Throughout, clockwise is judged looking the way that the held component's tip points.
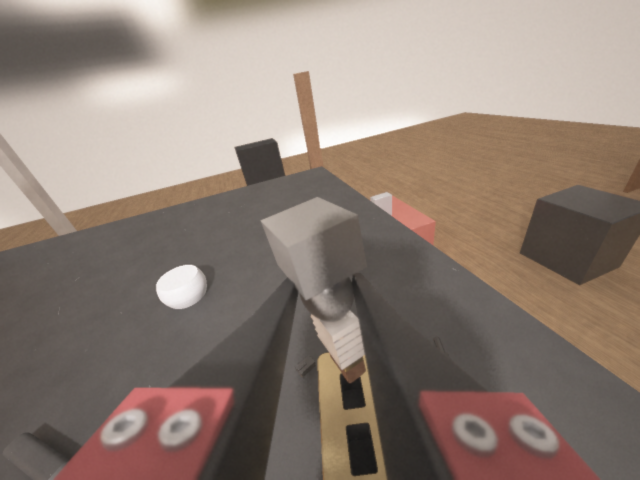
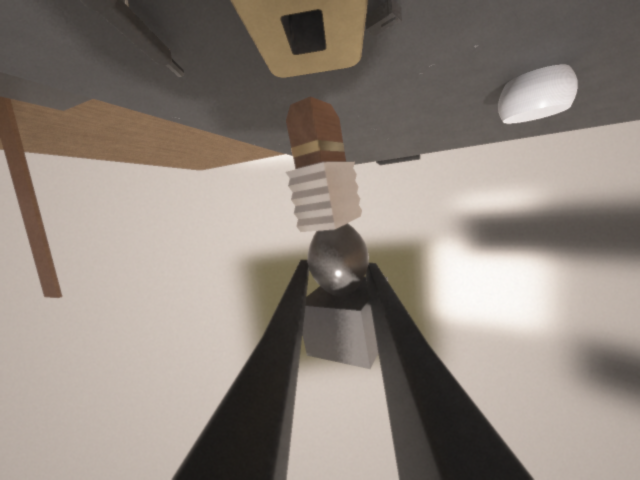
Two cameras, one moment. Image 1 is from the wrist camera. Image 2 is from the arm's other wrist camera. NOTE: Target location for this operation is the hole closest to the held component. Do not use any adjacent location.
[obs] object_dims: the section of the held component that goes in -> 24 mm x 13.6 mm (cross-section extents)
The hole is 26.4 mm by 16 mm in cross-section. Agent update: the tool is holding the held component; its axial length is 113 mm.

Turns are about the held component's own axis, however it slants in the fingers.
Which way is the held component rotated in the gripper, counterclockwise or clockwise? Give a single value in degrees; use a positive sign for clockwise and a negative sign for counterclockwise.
-29.3
